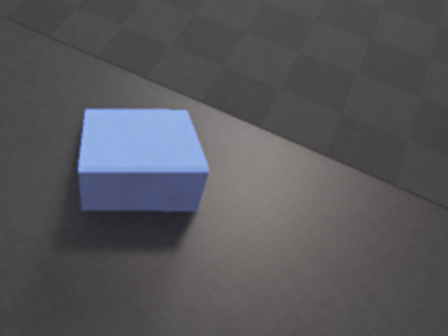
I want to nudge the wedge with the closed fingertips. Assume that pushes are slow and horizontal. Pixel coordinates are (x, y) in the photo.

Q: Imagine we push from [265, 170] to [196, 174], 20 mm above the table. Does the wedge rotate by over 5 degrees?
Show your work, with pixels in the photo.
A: In the photo, it goes mostly left.
The center of mass is at [139, 158]. Projected to the push's height, it's at [141, 139].
The push's line passes below the center of mass.
Pushing left, below the center of mass, turns it clockwise.
Answer: Yes
